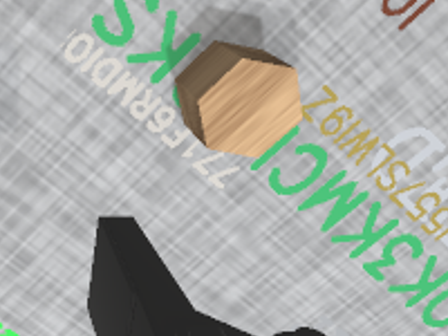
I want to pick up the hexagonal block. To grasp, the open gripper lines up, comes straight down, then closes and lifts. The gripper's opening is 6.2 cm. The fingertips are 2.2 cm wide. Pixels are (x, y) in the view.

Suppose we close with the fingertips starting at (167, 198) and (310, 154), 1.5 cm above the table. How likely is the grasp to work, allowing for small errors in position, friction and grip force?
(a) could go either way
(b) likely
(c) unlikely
c
